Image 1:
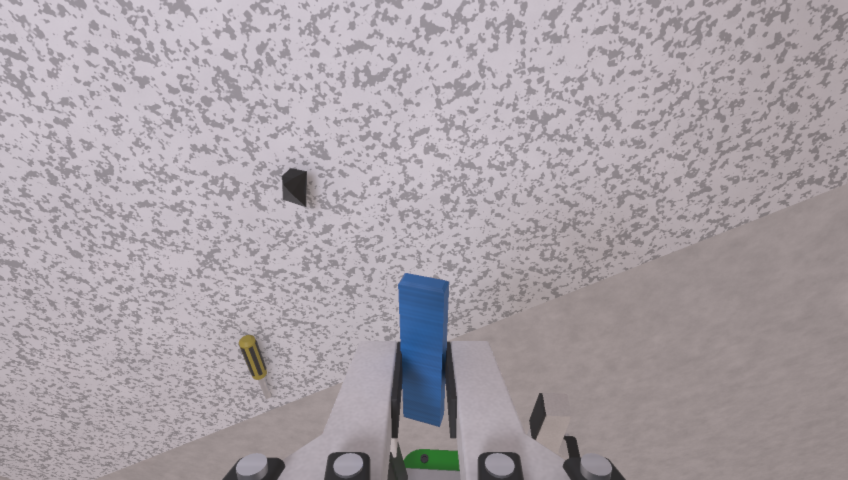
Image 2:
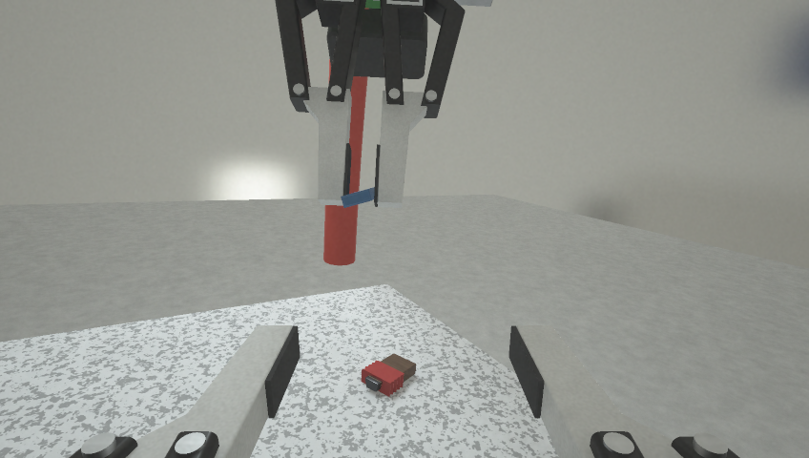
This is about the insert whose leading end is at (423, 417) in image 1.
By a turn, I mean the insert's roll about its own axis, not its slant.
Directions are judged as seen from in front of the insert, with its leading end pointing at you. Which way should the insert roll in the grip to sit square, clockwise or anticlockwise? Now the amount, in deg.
clockwise, 18°
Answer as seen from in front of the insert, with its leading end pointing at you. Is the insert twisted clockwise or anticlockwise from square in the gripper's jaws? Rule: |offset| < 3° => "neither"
anticlockwise
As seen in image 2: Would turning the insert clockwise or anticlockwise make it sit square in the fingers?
clockwise
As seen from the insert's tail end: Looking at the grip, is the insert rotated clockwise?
yes
